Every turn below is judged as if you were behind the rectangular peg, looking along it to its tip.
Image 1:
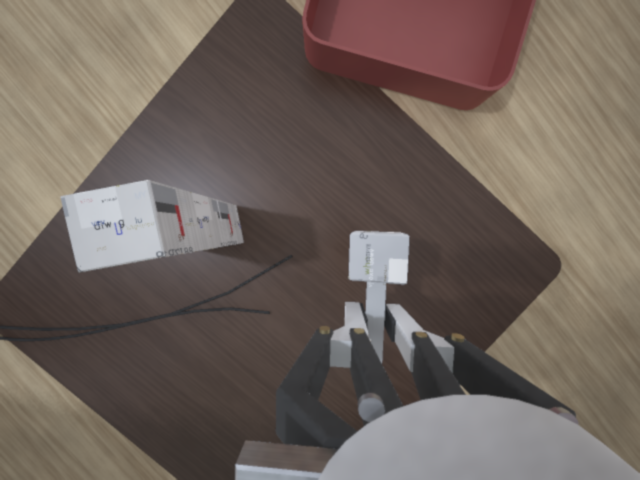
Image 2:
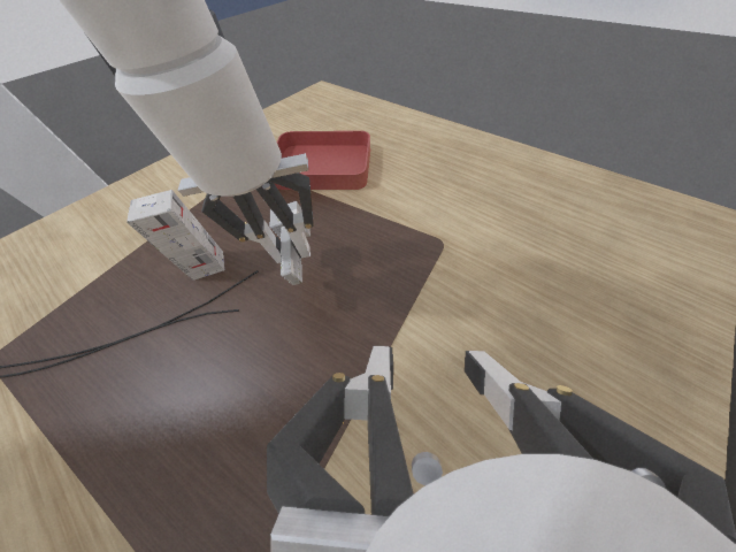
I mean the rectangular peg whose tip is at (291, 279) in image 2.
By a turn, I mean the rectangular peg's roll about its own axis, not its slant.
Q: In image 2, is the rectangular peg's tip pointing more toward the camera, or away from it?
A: toward

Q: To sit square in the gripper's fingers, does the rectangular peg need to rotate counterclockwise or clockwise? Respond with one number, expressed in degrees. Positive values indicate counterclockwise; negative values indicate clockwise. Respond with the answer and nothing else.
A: 9

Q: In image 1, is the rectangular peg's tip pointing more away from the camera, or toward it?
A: away
